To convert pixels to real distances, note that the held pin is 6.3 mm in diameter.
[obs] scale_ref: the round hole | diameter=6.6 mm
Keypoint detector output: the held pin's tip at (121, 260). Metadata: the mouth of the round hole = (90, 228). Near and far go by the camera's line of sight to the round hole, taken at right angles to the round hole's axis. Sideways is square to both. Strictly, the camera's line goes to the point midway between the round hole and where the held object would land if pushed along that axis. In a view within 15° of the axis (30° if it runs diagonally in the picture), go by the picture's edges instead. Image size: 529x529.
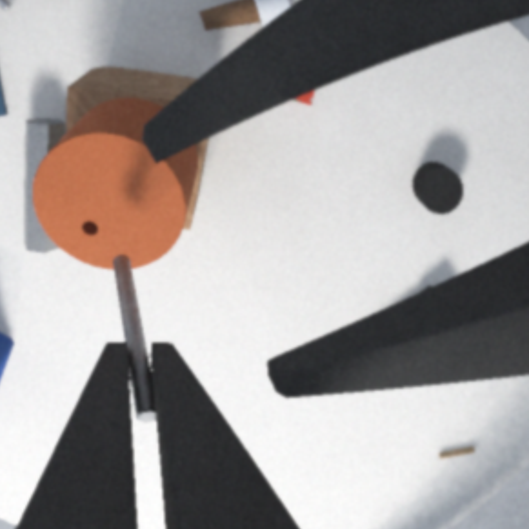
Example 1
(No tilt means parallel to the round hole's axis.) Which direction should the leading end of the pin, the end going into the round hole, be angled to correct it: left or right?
right

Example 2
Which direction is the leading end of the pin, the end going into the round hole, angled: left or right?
left

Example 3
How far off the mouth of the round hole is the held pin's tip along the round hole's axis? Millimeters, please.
16.1 mm

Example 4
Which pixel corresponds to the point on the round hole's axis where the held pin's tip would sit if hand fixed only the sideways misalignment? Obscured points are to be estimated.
(77, 250)

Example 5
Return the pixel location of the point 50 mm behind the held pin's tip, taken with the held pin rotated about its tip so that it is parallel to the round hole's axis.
(81, 359)

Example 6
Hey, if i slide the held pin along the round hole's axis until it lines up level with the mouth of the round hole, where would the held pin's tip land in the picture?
(130, 237)

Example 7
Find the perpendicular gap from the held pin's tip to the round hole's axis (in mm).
16.0 mm
